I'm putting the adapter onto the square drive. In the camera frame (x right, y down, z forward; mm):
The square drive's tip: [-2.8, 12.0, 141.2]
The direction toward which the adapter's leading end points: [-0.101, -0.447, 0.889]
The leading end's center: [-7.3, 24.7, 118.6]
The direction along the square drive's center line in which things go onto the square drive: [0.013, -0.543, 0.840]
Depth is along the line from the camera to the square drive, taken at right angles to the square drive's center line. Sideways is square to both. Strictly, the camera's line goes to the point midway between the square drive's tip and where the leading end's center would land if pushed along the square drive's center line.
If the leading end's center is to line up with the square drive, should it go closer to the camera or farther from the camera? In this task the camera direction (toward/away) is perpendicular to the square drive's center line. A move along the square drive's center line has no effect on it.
farther
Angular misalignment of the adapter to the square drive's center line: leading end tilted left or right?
left
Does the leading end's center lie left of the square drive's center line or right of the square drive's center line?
left
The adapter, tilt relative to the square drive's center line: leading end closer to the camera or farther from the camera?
farther
